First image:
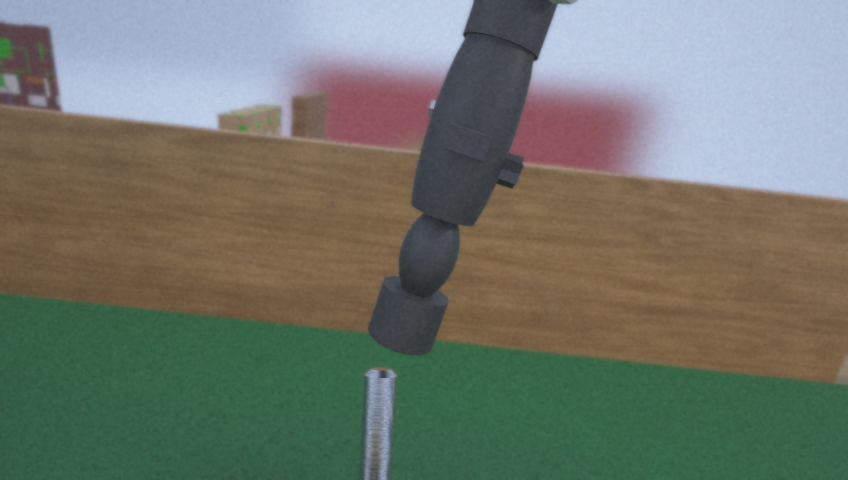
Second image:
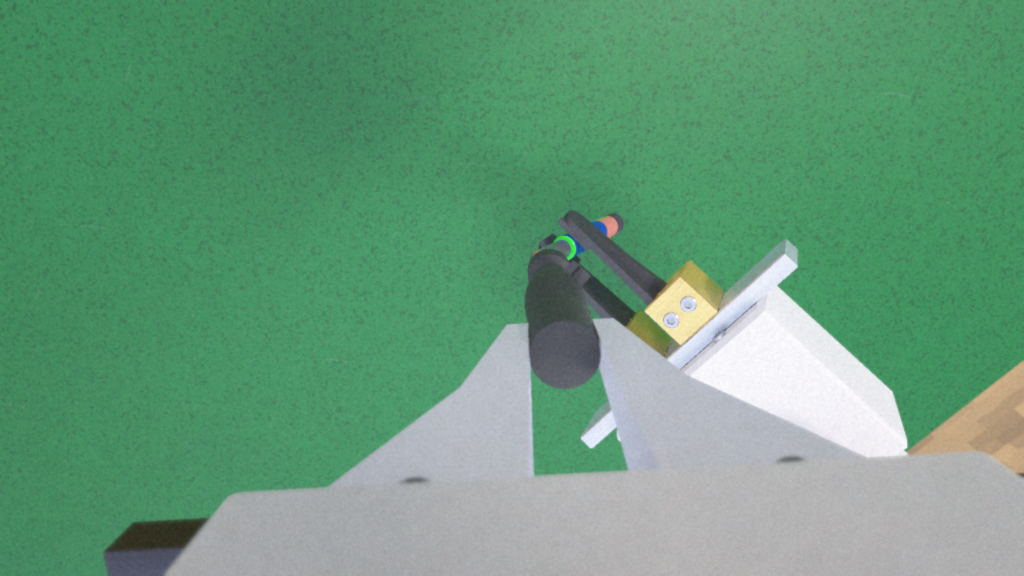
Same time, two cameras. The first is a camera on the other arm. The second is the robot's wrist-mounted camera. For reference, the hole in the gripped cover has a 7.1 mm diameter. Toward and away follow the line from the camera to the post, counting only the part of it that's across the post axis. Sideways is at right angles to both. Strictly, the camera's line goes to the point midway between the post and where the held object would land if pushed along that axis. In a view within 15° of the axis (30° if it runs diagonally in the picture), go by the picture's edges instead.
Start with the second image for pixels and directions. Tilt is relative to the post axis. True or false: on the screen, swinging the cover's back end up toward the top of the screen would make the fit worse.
False

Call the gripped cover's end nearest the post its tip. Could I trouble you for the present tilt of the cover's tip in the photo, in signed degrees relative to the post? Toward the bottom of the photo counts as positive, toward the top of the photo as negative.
-11°

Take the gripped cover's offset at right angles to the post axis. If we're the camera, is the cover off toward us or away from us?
toward us

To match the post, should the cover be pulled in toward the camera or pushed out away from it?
Pushed out

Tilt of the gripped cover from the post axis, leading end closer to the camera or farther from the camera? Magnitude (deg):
Farther, 22°
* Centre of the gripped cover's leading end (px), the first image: (399, 338)
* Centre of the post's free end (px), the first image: (381, 369)
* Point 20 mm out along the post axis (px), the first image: (386, 270)
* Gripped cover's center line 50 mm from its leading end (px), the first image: (488, 80)
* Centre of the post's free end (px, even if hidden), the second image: (537, 261)
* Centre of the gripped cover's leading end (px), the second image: (549, 269)
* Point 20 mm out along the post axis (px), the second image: (510, 274)
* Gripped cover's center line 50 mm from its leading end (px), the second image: (557, 313)
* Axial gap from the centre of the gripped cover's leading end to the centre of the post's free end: 6.8 mm
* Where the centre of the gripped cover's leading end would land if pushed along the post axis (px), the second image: (557, 265)
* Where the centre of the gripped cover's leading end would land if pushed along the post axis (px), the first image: (397, 374)
